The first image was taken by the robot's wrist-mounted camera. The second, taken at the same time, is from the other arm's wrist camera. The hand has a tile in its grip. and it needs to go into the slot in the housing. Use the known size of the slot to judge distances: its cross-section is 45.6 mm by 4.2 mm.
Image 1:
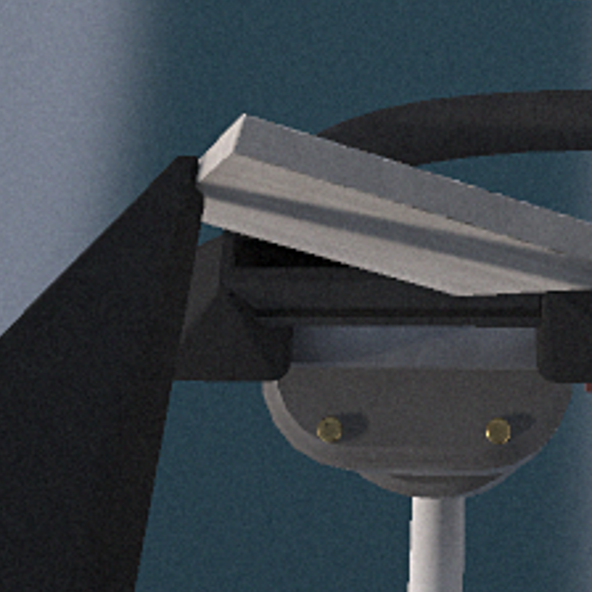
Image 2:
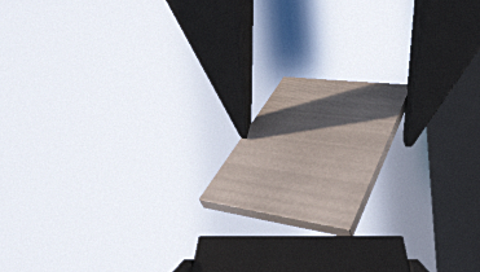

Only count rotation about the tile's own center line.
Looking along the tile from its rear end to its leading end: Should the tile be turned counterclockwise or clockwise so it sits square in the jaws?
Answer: Counterclockwise

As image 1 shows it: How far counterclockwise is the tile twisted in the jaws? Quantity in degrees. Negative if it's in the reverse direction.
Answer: -13

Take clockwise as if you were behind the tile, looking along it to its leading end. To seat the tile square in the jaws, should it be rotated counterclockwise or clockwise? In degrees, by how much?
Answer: Counterclockwise, 13°

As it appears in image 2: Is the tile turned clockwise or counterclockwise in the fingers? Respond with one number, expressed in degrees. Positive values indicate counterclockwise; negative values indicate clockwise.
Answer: 13
